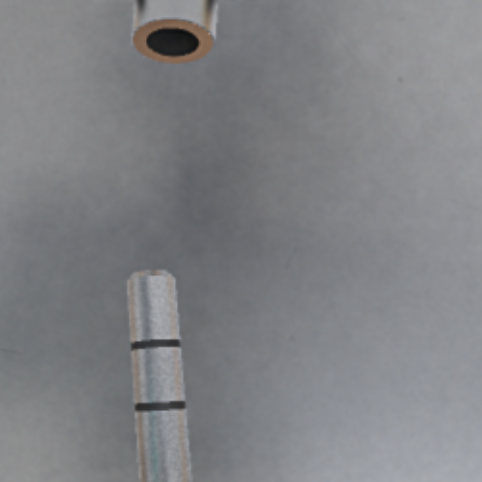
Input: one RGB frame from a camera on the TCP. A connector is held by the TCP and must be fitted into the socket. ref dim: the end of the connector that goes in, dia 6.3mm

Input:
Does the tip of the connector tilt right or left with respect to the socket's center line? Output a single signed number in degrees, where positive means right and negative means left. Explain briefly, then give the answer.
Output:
Tip at (150, 273)
20 mm back along its center line: (161, 431)
If it were straight, that would be at (136, 430)
The difference has a component of 25.3 px right
At about 8.09 px/mm, that's 25.3 / 8.09 = 3.1 mm
Its tail end leans asin(3.1 / 20) = 9° that way, so its tip points left
So: -9
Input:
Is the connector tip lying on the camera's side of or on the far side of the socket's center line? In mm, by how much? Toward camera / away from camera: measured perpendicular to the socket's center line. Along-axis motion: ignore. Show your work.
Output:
Tip at (150, 273), socket at (172, 42)
Gap along the axis ≈ 29.7 mm
Pushed straight in, it lands at (167, 71)
Its miss has a component of 28.9 px away from the camera
Scale that way ≈ 3.78 px/mm
Offset = 28.9 / 3.78 = 7.6 mm
So: Far side, 7.6 mm
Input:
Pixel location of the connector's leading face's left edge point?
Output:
(133, 274)
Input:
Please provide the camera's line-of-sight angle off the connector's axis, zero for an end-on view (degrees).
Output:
79°
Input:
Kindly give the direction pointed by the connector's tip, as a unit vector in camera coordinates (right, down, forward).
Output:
[-0.05, -0.96, 0.26]
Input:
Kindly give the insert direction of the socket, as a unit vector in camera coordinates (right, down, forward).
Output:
[0.10, -0.96, 0.26]
